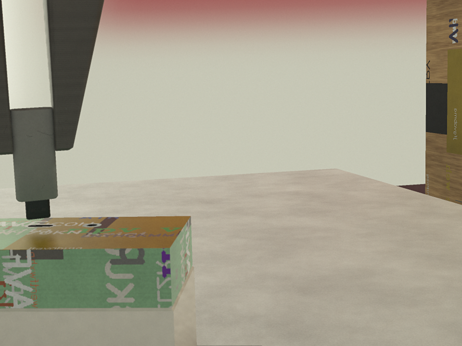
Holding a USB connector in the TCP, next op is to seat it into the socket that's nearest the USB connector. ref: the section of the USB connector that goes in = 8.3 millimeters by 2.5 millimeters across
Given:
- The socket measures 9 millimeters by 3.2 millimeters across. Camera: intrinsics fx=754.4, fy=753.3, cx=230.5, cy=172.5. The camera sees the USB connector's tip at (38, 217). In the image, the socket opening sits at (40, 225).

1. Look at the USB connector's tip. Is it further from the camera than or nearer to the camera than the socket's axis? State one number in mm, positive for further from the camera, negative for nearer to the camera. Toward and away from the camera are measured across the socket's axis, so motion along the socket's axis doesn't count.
-1.7
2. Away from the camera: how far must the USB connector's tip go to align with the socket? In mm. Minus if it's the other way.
1.7
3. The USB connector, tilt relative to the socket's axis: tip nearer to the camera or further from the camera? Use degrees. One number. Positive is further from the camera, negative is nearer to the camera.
6.9
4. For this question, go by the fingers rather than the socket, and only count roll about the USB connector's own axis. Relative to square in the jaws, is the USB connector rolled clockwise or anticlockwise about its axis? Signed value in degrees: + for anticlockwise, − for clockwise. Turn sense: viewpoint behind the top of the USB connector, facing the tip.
2.5
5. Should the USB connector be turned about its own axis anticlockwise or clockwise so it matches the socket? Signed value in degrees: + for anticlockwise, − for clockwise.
-25.6
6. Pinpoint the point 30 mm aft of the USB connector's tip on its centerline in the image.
(32, 133)
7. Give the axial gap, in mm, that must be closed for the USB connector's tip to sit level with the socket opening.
3.2 mm
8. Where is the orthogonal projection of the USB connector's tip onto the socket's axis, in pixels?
(39, 217)
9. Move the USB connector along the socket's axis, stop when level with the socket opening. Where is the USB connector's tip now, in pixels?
(39, 226)
